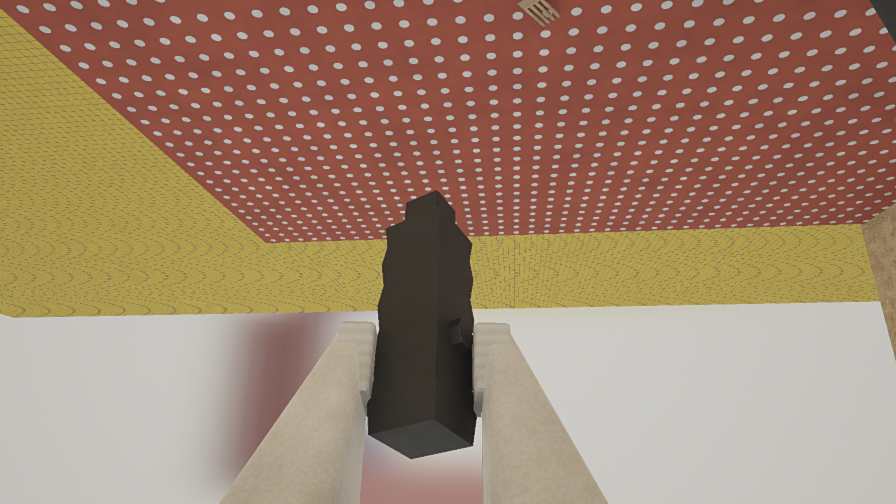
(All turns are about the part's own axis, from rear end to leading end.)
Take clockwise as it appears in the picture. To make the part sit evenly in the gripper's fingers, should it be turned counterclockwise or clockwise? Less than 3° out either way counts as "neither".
clockwise
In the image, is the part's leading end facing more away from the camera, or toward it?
away
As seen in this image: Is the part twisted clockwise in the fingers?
no
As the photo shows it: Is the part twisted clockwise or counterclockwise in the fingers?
counterclockwise
